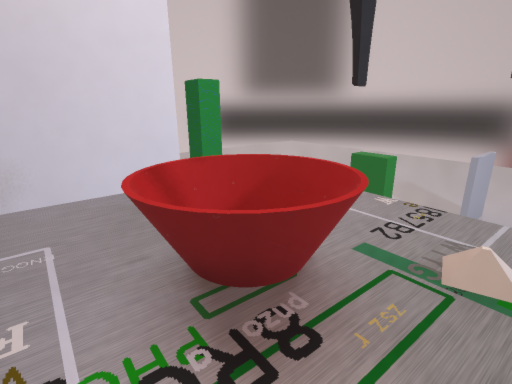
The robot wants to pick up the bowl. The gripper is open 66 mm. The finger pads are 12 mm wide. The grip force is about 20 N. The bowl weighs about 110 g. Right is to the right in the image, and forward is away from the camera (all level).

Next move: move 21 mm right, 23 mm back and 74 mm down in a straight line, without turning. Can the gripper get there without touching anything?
Yes.
